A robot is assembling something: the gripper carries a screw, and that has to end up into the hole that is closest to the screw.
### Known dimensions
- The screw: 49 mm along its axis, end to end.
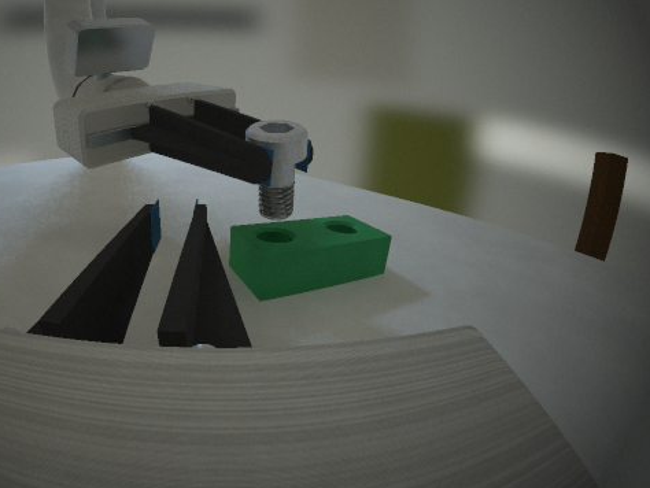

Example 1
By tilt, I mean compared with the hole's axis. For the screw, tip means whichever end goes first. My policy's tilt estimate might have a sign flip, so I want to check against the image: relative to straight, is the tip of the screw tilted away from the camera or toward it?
The tip is tilted away from the camera.
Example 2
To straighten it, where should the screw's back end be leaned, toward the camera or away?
It should be leaned away from the camera.
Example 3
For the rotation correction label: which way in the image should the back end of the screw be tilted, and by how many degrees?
Right, 3°
